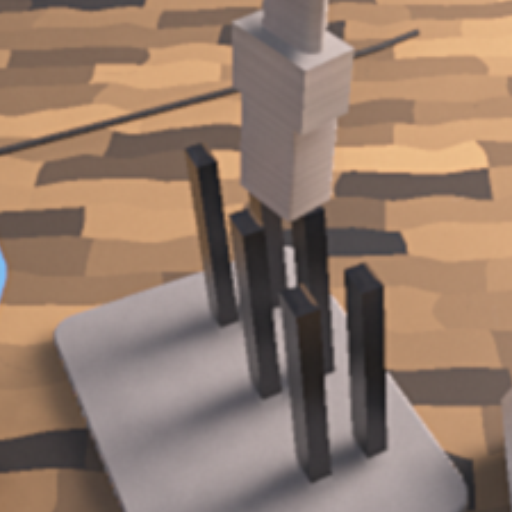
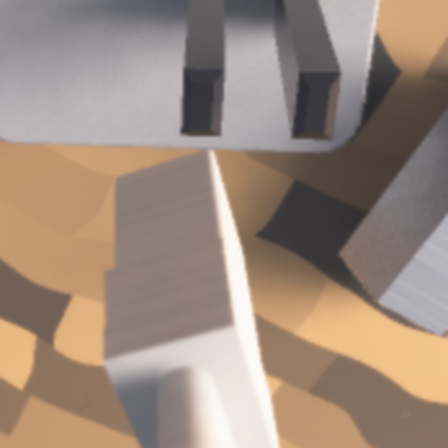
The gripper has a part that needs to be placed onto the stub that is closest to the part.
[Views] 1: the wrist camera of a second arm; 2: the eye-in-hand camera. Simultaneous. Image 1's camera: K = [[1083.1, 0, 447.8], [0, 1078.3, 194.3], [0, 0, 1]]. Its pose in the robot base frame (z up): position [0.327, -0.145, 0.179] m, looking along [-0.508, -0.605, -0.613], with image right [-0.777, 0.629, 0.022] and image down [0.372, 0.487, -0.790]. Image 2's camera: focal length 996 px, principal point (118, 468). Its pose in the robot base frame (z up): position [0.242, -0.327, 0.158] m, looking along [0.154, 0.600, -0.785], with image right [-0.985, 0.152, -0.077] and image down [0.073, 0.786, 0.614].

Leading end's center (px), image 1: (285, 191)
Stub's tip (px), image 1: (299, 295)
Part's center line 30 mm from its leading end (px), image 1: (292, 54)
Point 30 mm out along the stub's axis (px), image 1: (288, 176)
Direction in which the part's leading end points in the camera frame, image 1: [-0.13, 0.76, 0.64]
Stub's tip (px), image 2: (202, 106)
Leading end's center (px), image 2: (180, 218)
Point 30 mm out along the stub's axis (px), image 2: (199, 201)
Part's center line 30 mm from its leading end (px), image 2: (196, 397)
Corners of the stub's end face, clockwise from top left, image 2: (193, 82), (214, 83), (211, 129), (190, 129)
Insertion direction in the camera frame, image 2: [0.08, -0.61, 0.79]
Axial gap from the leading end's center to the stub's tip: 28.8 mm
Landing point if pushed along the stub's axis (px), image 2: (186, 125)
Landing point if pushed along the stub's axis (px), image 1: (295, 306)
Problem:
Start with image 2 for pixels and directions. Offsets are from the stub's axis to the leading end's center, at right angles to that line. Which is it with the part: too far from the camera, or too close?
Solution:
Too far from the camera, 2.4 mm.
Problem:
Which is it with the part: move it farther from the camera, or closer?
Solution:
Move it closer to the camera, 2.4 mm.
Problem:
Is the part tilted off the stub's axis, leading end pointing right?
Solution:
No
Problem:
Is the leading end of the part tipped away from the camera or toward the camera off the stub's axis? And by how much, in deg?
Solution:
Toward, 5°
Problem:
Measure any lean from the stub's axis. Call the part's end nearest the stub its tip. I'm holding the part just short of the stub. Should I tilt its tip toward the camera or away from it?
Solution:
Away from the camera.
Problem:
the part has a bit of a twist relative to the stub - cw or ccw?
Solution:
ccw
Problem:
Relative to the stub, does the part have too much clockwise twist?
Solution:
No.
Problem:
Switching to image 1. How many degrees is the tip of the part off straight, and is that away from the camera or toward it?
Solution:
3°, away from the camera
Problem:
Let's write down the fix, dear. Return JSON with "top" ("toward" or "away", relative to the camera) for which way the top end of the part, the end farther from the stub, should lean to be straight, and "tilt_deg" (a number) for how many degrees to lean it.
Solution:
{"top": "away", "tilt_deg": 3}
